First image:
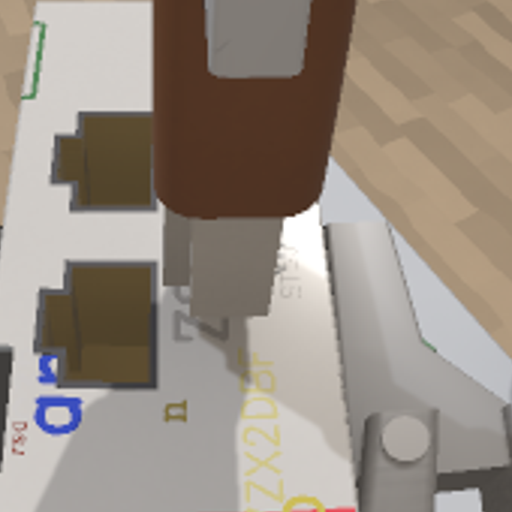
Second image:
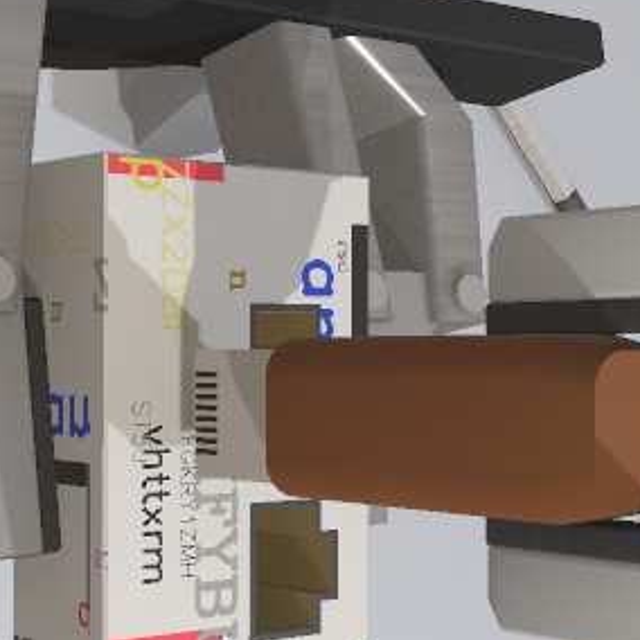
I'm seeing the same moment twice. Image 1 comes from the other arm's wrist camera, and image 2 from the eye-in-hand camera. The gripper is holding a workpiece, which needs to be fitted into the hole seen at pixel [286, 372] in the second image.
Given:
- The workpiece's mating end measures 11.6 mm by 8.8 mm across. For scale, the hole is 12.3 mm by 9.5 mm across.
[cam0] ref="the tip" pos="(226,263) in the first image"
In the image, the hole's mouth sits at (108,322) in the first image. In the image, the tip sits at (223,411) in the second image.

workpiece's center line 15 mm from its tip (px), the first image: (235,152)
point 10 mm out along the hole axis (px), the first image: (103,259)
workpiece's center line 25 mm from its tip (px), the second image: (395,419)
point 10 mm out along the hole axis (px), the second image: (348,374)
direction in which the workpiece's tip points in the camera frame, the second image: [-0.66, 0.00, 0.75]
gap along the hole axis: 4.4 mm
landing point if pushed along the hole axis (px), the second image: (197,410)
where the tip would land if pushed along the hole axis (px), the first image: (223,290)

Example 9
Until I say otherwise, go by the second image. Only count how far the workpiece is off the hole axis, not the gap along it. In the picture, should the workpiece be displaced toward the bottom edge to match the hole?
No

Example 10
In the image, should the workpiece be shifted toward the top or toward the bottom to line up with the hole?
Toward the top

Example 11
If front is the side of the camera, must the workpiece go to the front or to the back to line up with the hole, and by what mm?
To the back, 10.2 mm.
